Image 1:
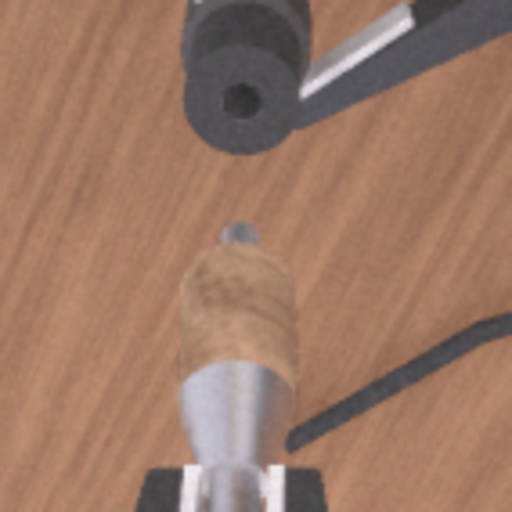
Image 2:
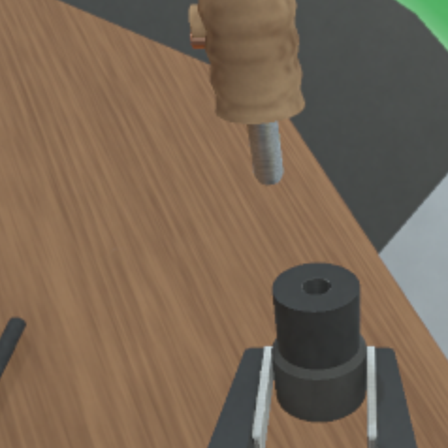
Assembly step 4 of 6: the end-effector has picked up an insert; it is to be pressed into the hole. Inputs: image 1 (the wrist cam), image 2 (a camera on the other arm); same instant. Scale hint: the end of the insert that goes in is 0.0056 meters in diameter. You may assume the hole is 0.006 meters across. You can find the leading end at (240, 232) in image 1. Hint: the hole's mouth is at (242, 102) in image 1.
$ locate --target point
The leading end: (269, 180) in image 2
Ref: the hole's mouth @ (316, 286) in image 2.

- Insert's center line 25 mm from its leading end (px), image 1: (238, 341)
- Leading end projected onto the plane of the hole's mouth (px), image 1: (245, 159)
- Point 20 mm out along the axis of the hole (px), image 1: (236, 170)
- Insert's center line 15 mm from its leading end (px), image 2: (259, 100)
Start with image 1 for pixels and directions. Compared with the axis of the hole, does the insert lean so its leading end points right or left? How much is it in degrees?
1° left
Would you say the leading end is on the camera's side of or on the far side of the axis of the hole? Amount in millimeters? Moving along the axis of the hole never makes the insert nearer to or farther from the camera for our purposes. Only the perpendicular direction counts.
9.7 mm to the far side
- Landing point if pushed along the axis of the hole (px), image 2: (278, 272)
